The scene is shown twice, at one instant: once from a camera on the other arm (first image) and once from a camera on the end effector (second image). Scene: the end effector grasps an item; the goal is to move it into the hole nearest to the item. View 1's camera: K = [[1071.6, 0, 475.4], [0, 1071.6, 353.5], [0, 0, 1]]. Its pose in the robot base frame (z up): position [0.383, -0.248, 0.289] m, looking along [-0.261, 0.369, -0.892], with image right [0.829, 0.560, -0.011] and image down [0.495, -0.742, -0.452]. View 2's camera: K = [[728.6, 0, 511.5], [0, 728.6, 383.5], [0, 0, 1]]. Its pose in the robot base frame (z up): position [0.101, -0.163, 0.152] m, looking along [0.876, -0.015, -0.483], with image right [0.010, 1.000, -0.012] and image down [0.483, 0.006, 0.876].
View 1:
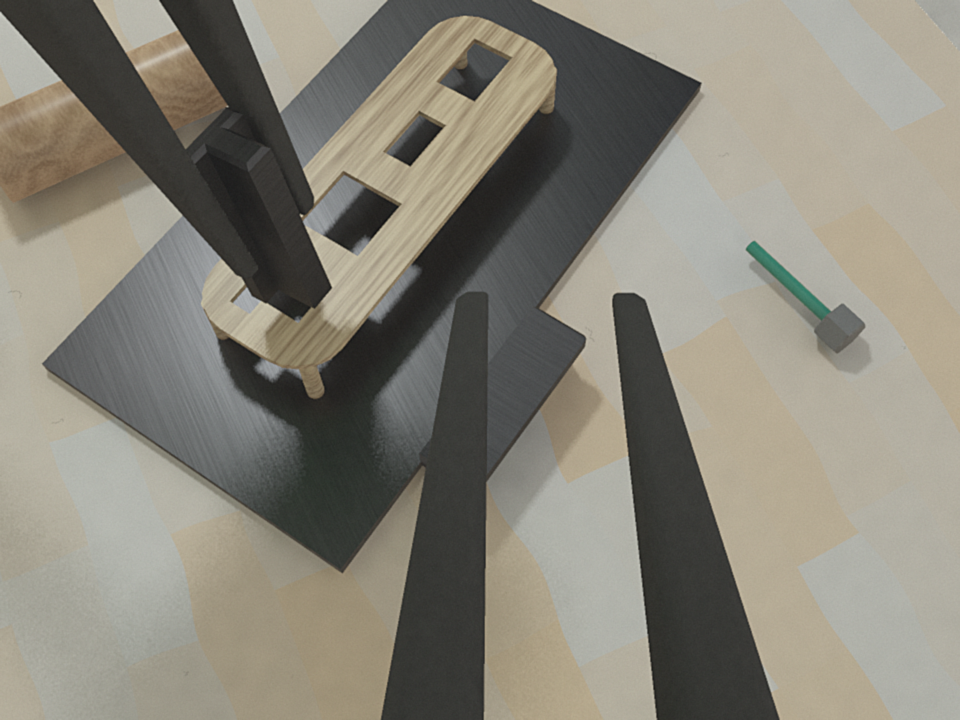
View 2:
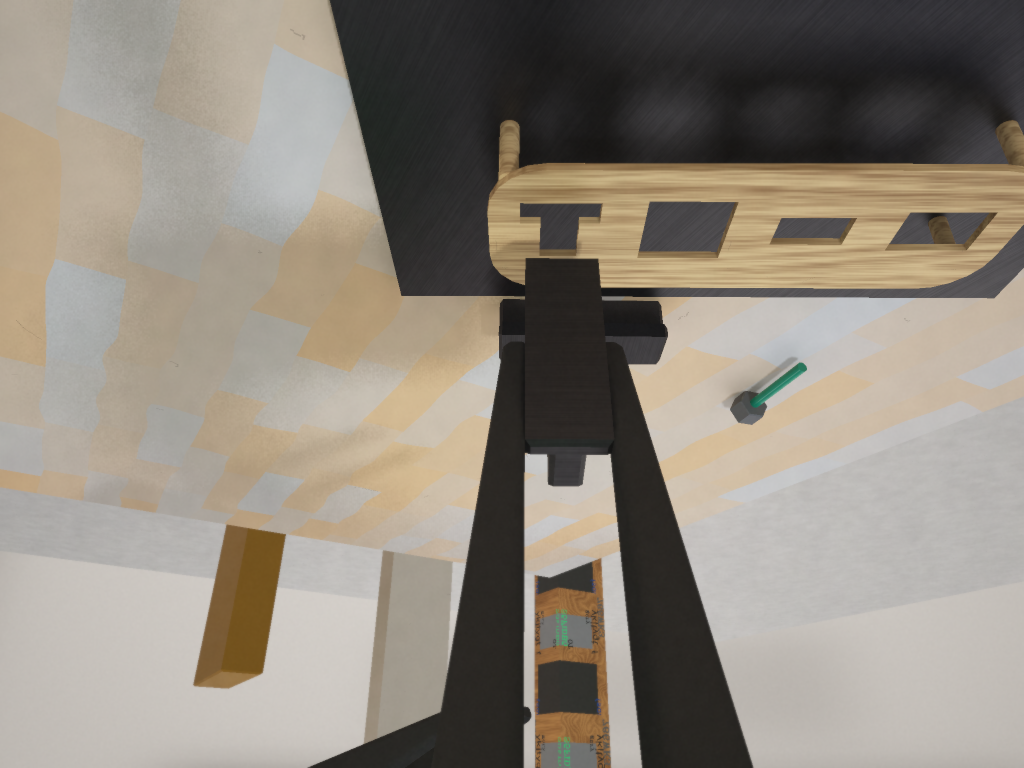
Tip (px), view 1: (299, 287)
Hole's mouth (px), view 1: (280, 292)
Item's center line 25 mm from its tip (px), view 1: (271, 231)
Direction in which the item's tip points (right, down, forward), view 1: [0.15, 0.53, 0.84]
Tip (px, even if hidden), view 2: (560, 281)
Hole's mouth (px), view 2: (559, 230)
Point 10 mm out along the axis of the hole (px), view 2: (560, 261)
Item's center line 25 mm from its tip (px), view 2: (562, 353)
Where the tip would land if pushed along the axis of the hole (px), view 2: (559, 251)
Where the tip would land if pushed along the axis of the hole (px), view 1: (304, 305)
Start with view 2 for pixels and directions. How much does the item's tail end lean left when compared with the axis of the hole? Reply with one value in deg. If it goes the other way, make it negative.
-1
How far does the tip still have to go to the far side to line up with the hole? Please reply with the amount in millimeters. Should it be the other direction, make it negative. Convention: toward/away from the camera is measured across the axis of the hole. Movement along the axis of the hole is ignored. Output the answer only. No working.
-8
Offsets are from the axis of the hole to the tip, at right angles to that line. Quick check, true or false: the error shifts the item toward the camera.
False
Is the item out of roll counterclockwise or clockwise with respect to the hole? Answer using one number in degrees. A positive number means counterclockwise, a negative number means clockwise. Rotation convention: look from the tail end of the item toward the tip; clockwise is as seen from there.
0
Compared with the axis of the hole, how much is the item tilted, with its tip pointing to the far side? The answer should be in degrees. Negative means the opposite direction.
9
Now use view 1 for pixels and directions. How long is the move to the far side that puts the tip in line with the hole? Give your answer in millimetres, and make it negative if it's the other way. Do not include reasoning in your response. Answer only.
7
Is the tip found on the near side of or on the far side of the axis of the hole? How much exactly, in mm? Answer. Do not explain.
7 mm to the near side
